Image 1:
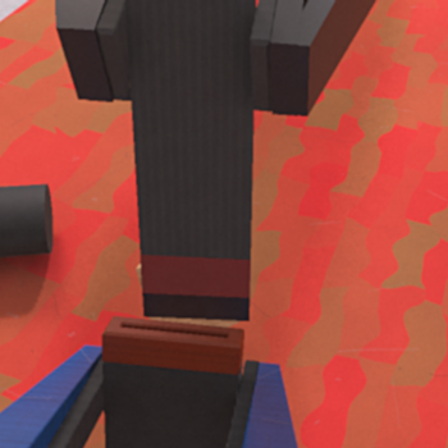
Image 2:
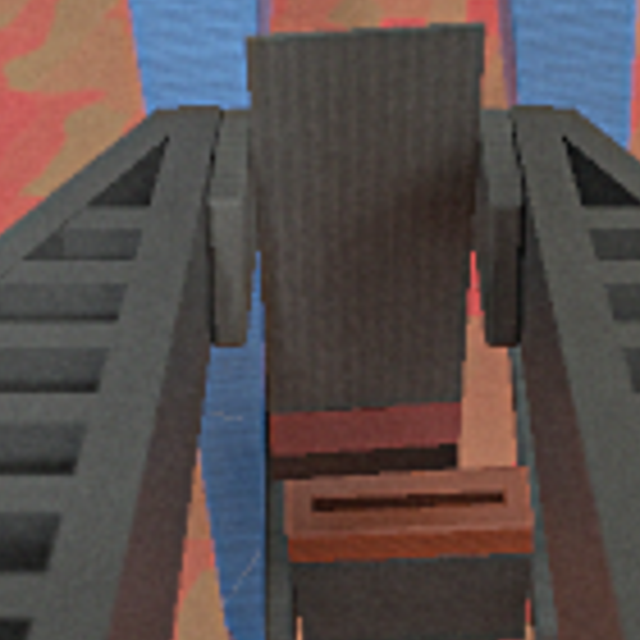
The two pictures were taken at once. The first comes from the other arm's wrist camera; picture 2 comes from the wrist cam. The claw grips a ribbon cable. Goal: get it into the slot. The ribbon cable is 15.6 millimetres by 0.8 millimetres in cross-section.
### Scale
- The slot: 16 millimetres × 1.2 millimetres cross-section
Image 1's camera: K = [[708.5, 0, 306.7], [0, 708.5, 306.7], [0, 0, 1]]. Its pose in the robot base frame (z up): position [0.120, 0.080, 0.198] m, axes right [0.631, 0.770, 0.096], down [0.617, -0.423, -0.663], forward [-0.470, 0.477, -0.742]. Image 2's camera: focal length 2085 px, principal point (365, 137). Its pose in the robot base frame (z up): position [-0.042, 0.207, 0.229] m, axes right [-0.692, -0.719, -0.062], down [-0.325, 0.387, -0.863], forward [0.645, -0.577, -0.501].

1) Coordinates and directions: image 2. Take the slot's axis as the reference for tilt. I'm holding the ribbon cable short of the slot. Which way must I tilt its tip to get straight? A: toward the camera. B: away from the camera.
B
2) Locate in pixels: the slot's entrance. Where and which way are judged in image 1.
(175, 329)
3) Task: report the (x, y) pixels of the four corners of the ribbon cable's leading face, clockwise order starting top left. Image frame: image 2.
(272, 473), (457, 460), (458, 468), (273, 481)
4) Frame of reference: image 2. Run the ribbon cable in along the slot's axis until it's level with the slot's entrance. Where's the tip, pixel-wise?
(366, 488)
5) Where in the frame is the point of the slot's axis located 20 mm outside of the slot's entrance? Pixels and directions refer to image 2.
(403, 377)
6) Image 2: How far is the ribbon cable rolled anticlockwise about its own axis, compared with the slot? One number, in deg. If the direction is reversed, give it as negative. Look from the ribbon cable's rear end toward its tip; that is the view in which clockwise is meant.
3
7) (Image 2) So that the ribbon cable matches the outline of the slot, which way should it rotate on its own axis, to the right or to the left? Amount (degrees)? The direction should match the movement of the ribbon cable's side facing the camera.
Left, 3°
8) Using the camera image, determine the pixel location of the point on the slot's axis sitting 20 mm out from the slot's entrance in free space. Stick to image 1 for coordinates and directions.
(177, 203)
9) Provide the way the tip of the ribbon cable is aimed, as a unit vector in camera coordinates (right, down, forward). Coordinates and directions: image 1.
[-0.06, 0.88, 0.48]
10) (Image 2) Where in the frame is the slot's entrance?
(408, 499)
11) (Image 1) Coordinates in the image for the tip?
(196, 317)
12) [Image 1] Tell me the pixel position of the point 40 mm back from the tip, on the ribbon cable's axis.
(191, 31)
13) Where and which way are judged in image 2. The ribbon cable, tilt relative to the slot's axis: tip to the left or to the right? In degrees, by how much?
Left, 2°
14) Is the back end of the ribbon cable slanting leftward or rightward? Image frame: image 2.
It slants rightward.
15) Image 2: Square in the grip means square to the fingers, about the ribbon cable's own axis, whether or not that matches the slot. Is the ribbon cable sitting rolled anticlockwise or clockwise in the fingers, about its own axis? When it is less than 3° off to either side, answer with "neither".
Anticlockwise
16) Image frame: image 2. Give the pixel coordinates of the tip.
(365, 471)
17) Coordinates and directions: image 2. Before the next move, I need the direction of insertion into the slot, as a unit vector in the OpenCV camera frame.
[0.04, 0.61, 0.79]
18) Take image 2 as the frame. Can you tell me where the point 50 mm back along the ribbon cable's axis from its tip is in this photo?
(365, 68)
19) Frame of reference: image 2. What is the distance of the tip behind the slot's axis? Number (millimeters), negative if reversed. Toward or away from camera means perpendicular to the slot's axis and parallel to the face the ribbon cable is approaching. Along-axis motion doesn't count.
1.3
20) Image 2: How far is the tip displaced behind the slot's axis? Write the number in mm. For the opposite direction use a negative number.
1.3
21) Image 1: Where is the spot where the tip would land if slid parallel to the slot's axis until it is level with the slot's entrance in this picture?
(196, 335)
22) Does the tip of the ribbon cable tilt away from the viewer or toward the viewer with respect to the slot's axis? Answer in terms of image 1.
Away
